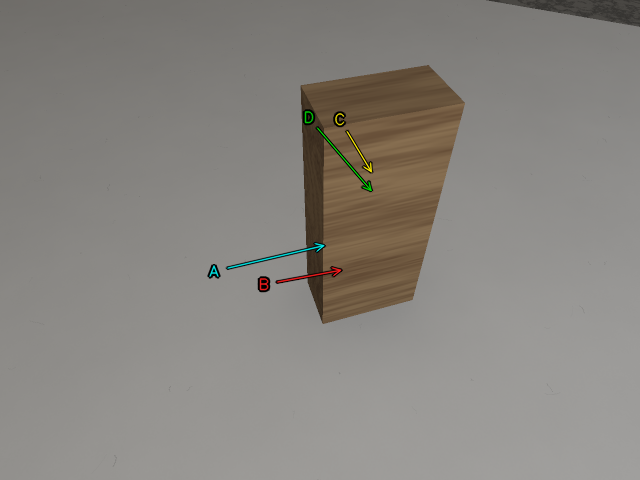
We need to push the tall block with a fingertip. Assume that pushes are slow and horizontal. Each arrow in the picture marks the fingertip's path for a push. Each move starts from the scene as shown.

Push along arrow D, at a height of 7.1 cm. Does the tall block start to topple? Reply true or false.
true

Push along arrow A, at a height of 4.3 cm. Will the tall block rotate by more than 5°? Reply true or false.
false

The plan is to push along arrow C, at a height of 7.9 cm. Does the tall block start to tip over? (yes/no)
yes
